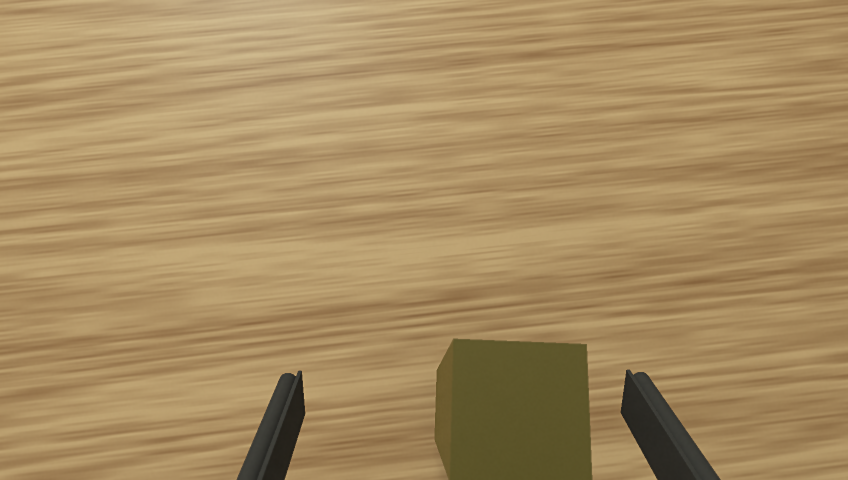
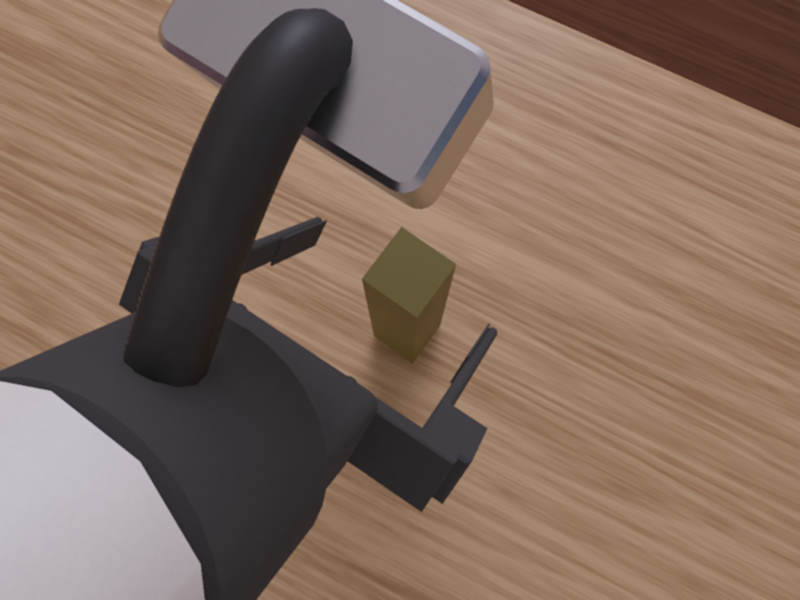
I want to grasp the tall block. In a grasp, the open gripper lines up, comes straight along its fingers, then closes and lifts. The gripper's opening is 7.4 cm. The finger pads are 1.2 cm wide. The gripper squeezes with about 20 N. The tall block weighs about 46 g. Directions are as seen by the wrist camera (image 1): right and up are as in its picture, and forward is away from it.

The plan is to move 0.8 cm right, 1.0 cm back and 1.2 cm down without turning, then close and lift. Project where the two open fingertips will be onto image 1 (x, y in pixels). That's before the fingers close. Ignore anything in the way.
[331, 458] and [676, 457]

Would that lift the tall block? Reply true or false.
true
